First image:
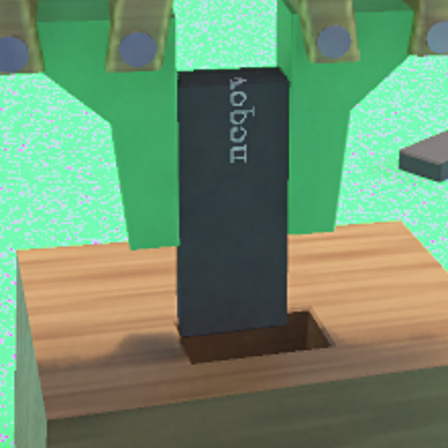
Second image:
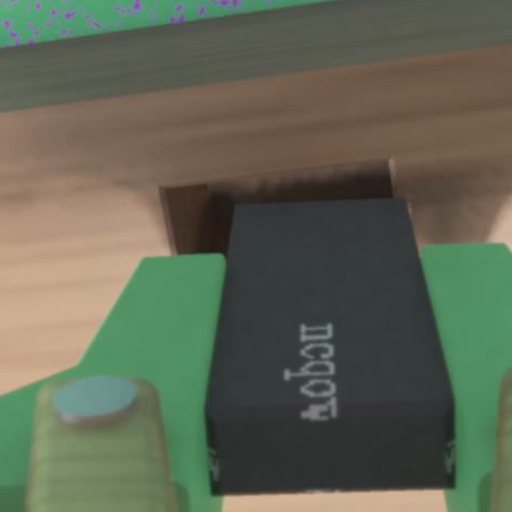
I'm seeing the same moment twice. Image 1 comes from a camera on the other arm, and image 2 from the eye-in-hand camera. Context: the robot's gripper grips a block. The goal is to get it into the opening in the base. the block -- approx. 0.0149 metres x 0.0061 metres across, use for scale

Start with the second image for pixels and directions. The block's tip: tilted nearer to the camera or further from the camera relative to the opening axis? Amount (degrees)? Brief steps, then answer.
If it were straight, the block would be seen about 21° from end-on
It's seen about 21° from end-on
Its rear end leans 21 - 21 = 0°
=> 0 degrees
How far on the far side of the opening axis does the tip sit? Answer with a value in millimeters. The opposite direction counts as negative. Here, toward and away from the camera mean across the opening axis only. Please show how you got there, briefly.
The second image: tip at (321, 231), opening at (284, 237)
The first image: tip at (231, 323), opening at (253, 333)
Let g be the gap along the axis, d the offset away from the second image's camera, and s the offset to the right in the second image
s ≈ 3.2 mm
In the second image it looks -1.2 mm out along the axis: 0.37 g + 0.93 d - 0.04 s = -1.2
In the first image it looks 1.3 mm out along the axis: 0.87 g + 0.49 d + 0.01 s = 1.3
Solving: g = 2.7 mm, d = -2.2 mm
=> -2.2
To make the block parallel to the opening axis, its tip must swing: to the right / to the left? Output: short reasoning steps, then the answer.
Tip at (321, 231)
30 mm back along its center line: (328, 391)
If it were straight, that would be at (299, 392)
The difference has a component of 28.2 px to the right
At about 15.25 px/mm, that's 28.2 / 15.25 = 1.8 mm
Its rear end leans asin(1.8 / 30) = 3° that way, so its tip points to the left
=> right
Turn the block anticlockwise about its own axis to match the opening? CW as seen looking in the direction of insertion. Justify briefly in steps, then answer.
Across its tip, its midline runs from (245, 234) to (397, 228)
Matched to the opening, that would run from (246, 241) to (397, 220)
So it's rolled about 6° clockwise
=> yes
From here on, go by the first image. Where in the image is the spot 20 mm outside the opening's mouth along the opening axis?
(262, 207)
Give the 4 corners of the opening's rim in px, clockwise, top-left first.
(175, 322), (309, 307), (333, 345), (191, 362)
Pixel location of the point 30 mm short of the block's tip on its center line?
(231, 128)
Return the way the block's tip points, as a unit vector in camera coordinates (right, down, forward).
[-0.05, 0.96, 0.27]
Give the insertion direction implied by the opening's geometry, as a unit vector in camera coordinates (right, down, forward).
[-0.11, 0.96, 0.25]
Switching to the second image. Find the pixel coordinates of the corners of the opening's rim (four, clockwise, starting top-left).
(163, 190), (388, 162), (405, 284), (186, 307)
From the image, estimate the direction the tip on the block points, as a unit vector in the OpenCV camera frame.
[0.04, -0.31, 0.95]
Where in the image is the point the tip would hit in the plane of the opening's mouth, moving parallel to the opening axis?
(322, 220)
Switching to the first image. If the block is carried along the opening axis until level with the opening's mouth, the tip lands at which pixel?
(230, 340)
